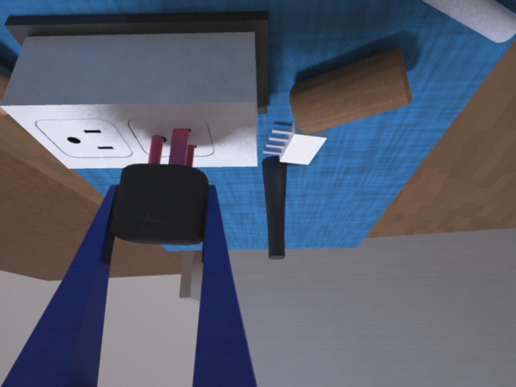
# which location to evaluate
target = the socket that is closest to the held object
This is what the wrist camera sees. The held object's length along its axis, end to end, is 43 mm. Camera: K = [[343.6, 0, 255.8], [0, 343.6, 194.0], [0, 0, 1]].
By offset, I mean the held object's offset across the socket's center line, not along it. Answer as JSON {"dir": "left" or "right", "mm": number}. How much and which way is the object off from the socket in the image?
{"dir": "left", "mm": 0.8}
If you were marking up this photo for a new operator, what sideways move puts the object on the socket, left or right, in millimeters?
Right, 0.8 mm
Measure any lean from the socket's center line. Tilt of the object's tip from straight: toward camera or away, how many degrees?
Toward, 4°
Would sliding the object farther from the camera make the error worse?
No
